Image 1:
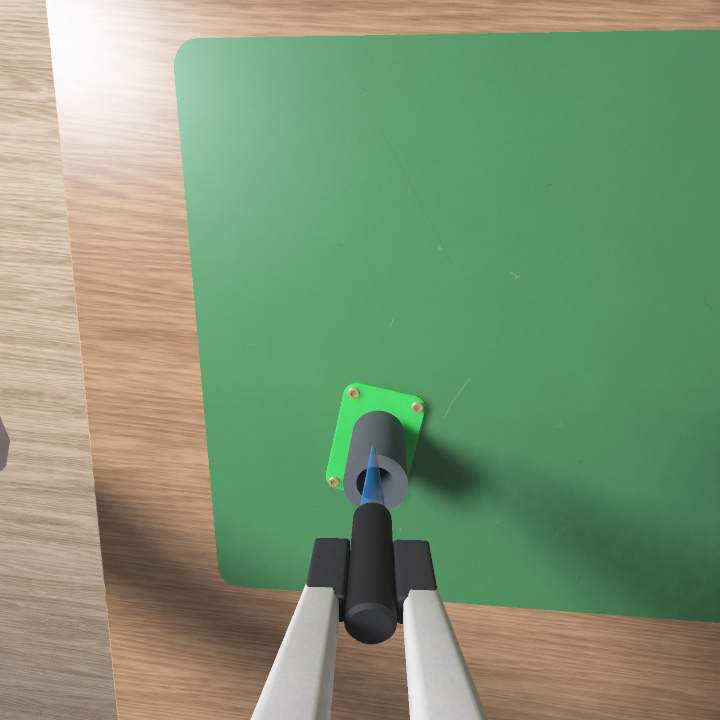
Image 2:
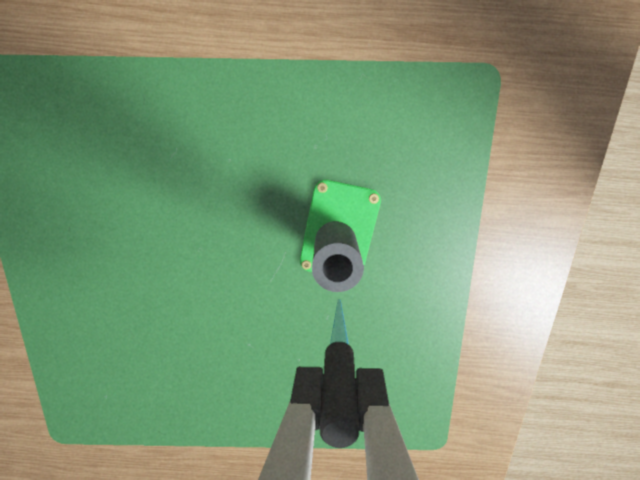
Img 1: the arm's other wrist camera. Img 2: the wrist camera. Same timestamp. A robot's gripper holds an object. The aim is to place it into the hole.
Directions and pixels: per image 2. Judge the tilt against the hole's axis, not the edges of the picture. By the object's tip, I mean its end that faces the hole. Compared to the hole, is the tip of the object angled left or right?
Right.
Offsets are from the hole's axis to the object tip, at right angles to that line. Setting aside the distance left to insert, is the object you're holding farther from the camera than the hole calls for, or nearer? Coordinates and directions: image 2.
Farther
